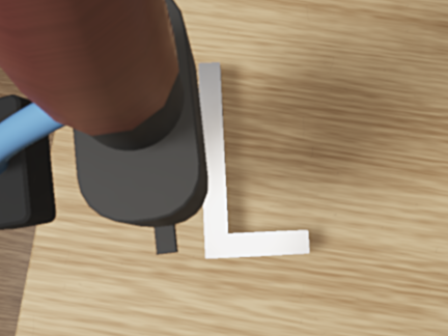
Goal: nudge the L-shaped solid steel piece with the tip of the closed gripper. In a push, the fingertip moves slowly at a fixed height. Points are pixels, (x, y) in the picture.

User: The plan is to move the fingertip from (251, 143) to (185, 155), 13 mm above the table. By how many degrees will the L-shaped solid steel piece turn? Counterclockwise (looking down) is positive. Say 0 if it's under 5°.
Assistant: 24
